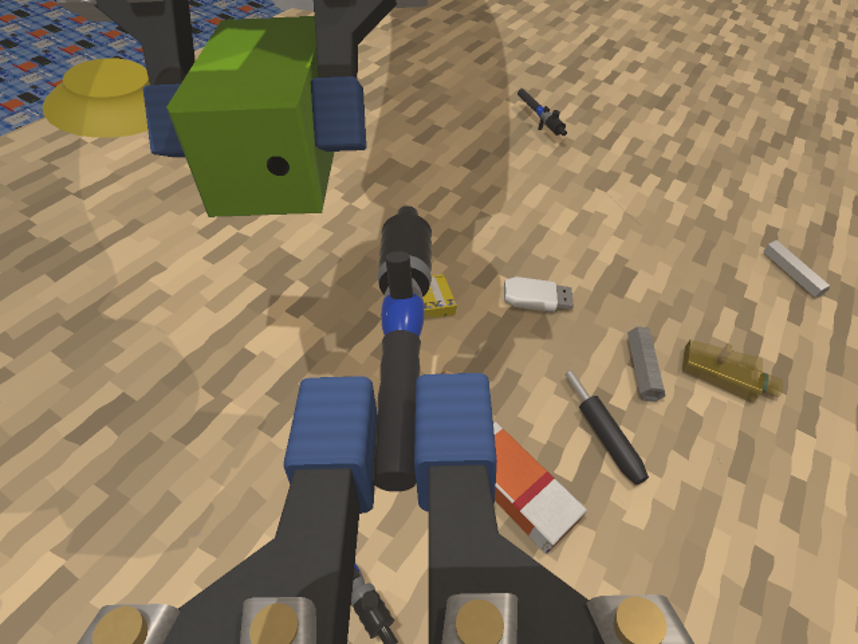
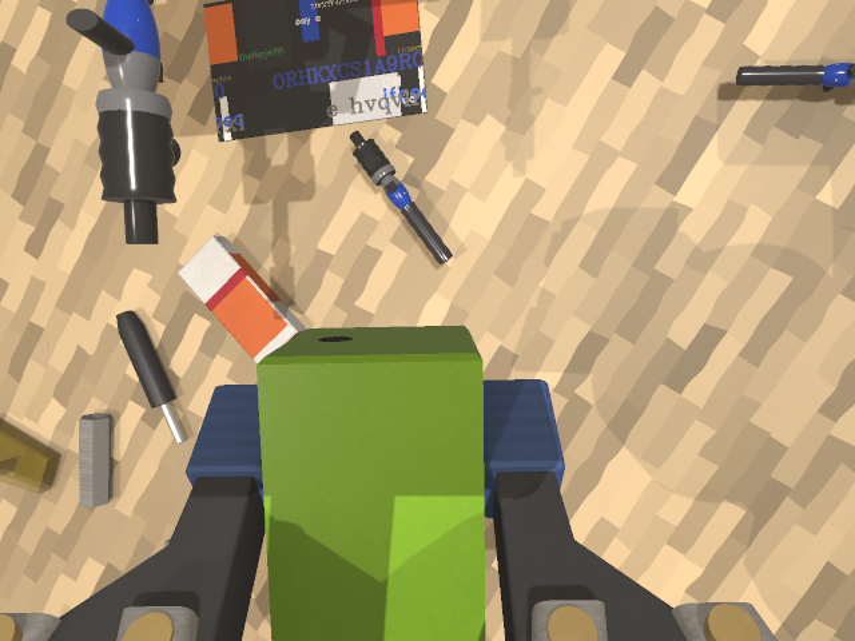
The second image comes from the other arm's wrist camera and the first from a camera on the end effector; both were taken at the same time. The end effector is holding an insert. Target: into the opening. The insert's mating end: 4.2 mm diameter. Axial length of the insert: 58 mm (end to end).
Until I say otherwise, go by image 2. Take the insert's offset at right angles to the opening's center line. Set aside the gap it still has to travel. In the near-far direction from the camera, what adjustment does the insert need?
Move it nearer the camera.

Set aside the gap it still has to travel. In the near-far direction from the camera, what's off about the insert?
It's too far from the camera.

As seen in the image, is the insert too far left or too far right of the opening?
Too far left

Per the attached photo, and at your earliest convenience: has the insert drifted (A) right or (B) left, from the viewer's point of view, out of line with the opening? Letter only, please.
B

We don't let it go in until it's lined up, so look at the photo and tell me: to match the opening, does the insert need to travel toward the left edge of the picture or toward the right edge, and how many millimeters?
Toward the right edge, 25.1 mm
